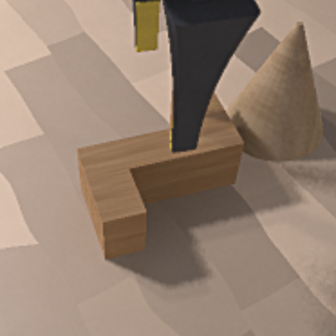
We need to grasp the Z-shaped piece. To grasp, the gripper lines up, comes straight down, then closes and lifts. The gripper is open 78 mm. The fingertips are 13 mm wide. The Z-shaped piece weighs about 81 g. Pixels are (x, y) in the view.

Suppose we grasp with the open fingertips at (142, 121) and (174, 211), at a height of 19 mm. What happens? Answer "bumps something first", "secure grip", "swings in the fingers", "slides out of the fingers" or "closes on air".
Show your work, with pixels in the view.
Way in: clear.
The fingers overlap it by 15 mm from their tips.
Width at the pads: 24 mm
Once gripped, the pads press on it head-on.
Weight: about 81 g
Center of mass: (159, 166), 1 mm horizontally from the middle of where it's gripped
The pads can hold that.
Answer: secure grip
